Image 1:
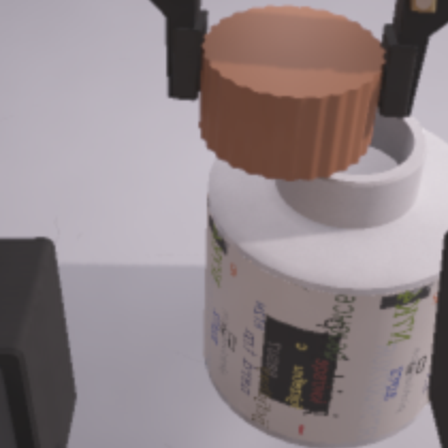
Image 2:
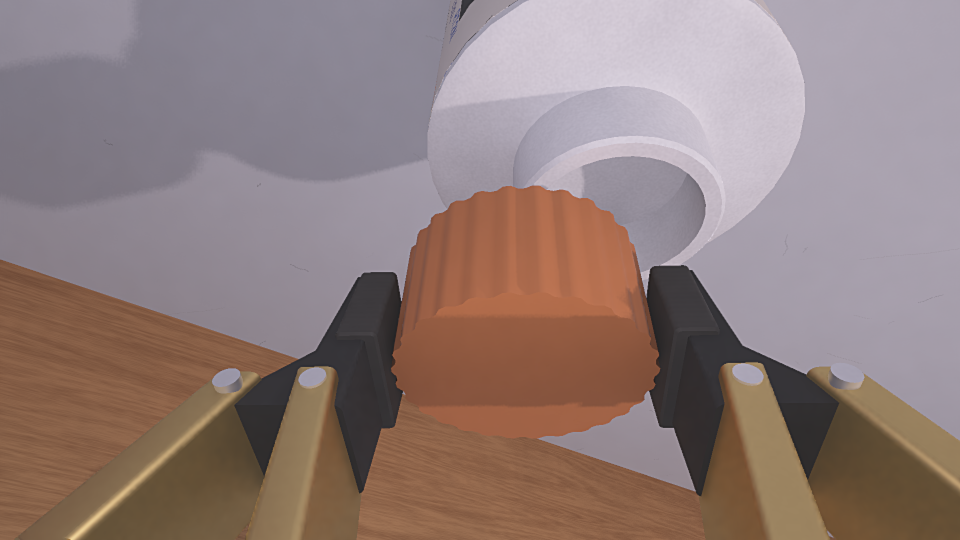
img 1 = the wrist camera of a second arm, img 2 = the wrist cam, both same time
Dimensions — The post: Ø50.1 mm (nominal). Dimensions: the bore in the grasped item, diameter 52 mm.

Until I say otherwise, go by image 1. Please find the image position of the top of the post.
x=352, y=135

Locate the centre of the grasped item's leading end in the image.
x=284, y=129

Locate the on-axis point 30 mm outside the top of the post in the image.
x=364, y=60

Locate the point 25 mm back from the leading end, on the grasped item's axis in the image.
x=291, y=62

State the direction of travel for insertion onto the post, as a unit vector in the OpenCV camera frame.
[0.01, 0.72, 0.69]

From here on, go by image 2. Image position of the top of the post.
x=616, y=224

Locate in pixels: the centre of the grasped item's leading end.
x=521, y=274

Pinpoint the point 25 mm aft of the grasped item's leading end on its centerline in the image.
x=523, y=358

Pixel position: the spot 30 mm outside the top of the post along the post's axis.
x=632, y=327

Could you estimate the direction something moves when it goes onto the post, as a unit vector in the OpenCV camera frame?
[0.04, -0.77, 0.64]

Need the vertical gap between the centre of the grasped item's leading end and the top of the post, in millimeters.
7.8 mm

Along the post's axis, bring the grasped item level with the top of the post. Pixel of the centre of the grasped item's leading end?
x=521, y=251

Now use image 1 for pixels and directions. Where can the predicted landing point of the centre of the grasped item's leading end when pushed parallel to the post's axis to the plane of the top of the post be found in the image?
x=282, y=147

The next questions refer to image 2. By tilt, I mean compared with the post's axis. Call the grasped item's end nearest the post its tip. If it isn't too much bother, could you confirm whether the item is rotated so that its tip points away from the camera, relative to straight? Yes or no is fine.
Yes

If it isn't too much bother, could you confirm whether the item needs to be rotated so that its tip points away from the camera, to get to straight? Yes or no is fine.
No

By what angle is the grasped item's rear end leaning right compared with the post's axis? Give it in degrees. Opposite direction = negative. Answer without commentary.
1

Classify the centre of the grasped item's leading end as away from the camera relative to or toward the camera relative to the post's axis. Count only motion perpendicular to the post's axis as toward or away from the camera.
away

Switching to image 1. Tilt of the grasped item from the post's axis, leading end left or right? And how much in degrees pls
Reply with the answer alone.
left, 1°

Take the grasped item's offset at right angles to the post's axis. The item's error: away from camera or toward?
Toward the camera.

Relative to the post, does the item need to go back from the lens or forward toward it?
Back from the lens, 10.6 mm.
